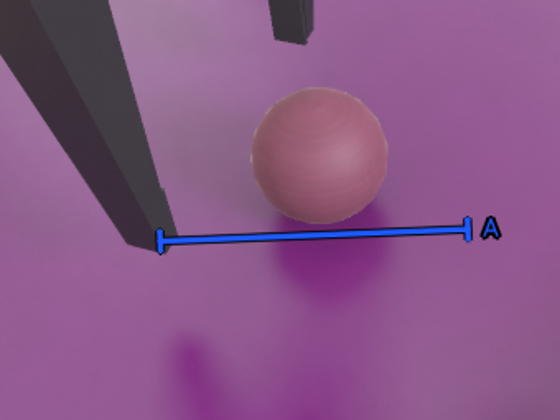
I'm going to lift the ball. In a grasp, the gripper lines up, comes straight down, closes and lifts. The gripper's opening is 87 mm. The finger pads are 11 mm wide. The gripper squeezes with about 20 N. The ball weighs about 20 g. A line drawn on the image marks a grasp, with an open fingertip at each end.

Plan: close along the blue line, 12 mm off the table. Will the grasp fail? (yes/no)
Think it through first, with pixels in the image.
Open fingertips: (160, 241) and (467, 229)
Way in: clear.
The fingers overlap it by 16 mm from their tips.
They only catch its edge, so the first finger pushes it aside.
Answer: yes
